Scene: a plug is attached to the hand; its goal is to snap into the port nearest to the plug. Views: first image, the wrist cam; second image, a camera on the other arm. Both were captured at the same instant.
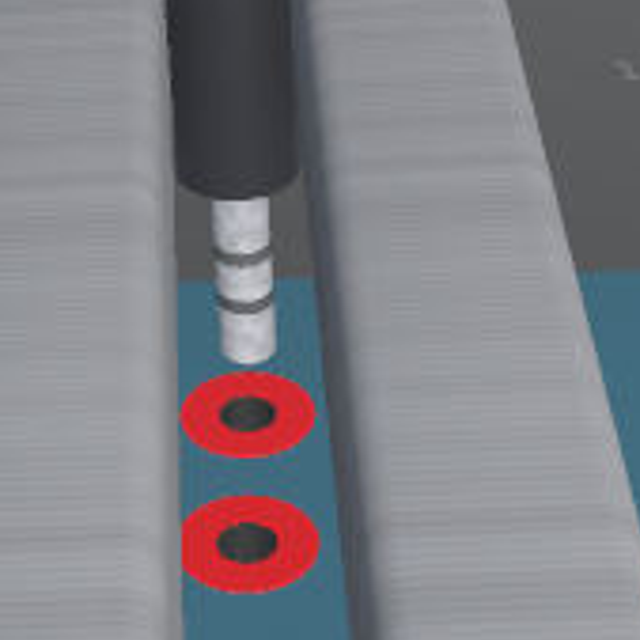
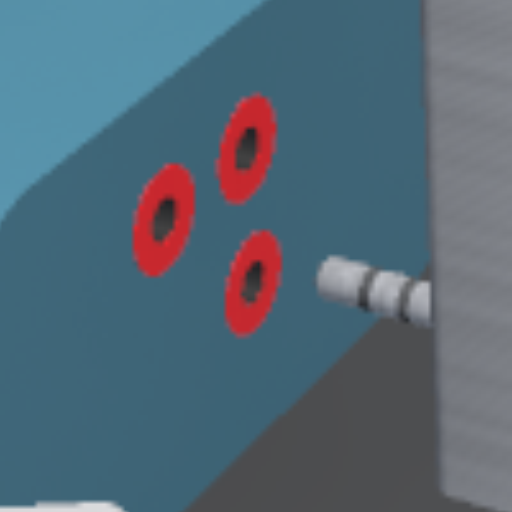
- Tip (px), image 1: (248, 353)
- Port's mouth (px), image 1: (247, 414)
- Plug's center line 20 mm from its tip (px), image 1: (232, 81)
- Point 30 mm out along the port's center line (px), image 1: (222, 14)
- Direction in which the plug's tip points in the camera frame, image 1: [0.08, 0.91, 0.40]
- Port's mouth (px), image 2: (253, 283)
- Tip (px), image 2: (323, 276)
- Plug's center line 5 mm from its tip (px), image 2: (377, 290)
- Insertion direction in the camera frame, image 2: [-0.86, -0.25, 0.44]
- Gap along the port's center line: 7.0 mm
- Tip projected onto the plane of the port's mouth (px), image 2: (248, 256)
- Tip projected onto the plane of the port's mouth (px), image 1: (254, 441)
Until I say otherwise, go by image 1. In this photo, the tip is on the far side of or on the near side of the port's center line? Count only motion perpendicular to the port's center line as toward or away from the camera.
Near side
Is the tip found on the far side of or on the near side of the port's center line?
Near side
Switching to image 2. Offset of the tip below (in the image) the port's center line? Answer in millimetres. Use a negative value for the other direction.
-2.1
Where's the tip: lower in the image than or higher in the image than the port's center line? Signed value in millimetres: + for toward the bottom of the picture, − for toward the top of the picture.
-2.1
